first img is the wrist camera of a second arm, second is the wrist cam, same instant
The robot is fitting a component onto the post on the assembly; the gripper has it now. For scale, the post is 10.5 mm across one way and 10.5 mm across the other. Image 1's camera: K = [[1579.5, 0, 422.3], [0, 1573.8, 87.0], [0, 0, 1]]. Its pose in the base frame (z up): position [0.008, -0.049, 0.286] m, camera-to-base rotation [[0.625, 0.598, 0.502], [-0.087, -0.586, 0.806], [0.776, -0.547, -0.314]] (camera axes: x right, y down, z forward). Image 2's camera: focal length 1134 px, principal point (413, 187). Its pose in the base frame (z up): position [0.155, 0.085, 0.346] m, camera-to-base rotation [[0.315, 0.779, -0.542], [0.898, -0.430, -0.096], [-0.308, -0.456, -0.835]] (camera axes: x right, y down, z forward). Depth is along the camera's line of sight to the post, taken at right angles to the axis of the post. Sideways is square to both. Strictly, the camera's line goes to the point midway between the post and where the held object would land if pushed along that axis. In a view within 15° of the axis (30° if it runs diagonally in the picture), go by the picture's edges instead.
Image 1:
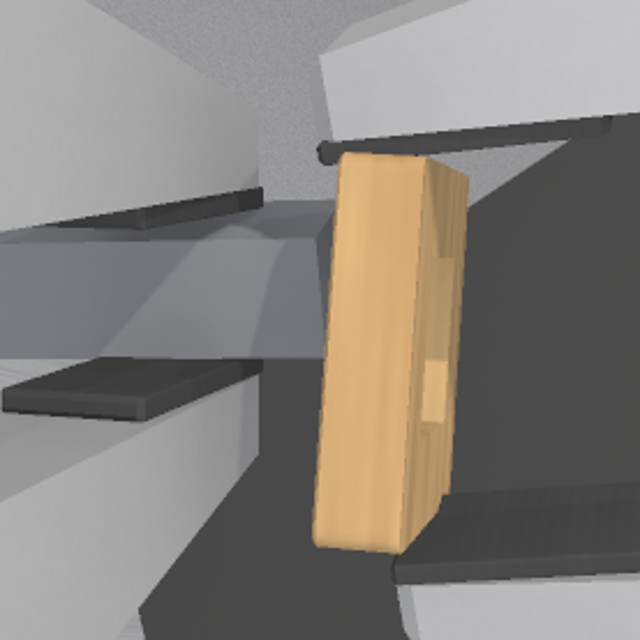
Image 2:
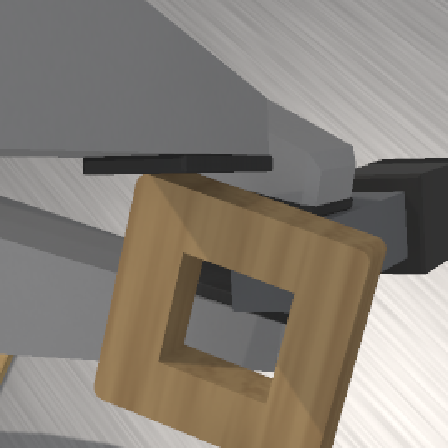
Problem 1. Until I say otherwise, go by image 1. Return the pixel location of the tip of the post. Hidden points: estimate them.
(334, 276)
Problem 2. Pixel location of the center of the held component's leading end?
(360, 337)
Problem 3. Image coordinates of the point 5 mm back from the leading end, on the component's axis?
(418, 342)
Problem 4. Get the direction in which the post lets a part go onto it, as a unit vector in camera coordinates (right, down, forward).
[-0.98, 0.03, 0.17]
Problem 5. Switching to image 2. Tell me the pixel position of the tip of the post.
(268, 270)
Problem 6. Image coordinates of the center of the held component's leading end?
(247, 311)
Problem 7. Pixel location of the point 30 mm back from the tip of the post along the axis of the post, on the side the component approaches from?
(147, 322)
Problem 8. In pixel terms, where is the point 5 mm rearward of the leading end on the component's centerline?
(230, 324)
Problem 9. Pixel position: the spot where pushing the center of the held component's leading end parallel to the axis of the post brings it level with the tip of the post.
(255, 308)
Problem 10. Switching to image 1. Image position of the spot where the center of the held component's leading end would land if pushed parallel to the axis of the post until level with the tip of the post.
(334, 338)
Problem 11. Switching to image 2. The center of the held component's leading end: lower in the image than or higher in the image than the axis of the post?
Lower
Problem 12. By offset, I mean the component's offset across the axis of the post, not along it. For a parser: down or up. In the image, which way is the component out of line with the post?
down
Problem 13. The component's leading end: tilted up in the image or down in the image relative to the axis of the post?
Up
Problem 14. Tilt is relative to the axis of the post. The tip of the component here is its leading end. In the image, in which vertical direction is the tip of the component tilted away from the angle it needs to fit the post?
Up
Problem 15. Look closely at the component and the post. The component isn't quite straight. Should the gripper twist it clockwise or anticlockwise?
anticlockwise
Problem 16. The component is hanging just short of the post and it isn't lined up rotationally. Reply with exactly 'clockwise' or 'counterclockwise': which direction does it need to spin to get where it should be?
counterclockwise
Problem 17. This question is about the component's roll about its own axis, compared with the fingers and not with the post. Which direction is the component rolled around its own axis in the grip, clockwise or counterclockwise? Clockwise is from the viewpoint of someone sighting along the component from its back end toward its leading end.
Clockwise
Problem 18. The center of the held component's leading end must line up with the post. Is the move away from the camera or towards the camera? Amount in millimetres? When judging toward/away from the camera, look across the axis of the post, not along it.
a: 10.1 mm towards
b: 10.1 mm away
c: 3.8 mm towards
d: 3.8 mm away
c
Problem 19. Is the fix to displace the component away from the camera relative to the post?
No
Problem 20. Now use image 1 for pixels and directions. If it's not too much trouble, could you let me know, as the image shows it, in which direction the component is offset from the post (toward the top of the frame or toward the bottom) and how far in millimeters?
Toward the bottom of the frame, 5.2 mm
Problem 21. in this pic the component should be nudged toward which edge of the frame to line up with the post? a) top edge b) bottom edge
a
